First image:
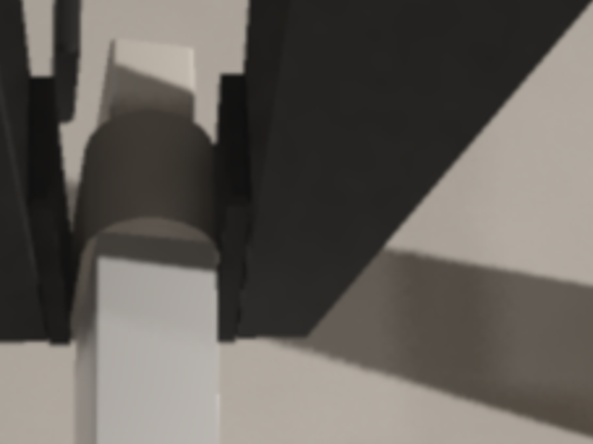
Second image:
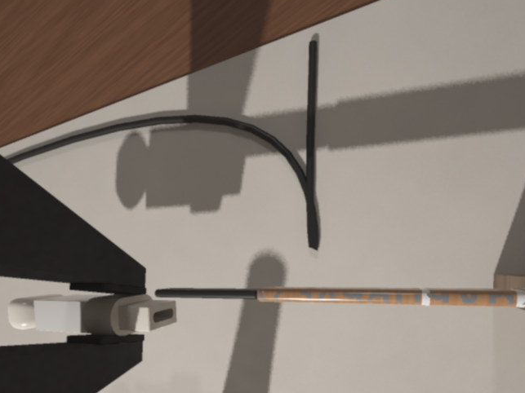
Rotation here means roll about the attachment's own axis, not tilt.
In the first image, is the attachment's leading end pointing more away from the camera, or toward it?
away

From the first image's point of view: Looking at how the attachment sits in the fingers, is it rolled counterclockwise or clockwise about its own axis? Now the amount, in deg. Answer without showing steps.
clockwise, 9°

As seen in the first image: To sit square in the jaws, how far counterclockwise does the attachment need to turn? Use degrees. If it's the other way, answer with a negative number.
9

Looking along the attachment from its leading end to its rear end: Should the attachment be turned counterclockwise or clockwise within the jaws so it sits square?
clockwise

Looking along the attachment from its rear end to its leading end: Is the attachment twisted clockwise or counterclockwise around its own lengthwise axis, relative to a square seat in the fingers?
clockwise
